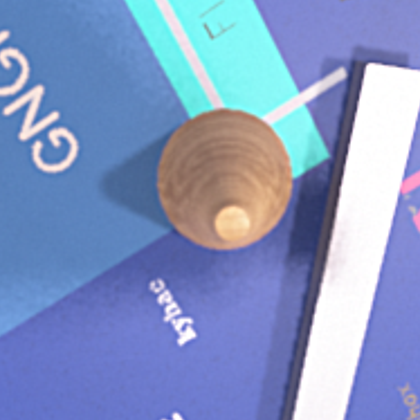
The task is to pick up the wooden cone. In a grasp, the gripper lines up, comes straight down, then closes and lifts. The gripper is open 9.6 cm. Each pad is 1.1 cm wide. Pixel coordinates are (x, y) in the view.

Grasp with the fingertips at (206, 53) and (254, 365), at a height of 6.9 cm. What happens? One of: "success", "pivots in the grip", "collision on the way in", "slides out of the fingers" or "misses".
success
